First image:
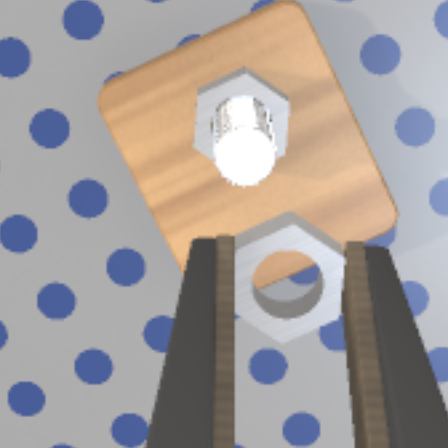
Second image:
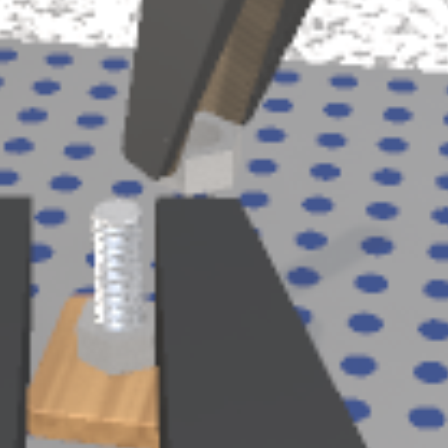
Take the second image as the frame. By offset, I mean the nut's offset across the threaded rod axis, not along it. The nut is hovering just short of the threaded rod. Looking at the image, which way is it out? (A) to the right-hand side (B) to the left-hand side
A
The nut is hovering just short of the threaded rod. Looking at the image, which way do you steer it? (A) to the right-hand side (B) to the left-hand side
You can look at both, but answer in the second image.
B
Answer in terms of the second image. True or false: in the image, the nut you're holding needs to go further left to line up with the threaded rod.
True
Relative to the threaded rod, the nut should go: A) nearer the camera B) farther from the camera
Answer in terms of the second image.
B
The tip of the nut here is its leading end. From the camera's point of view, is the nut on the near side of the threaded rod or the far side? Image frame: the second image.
The near side.
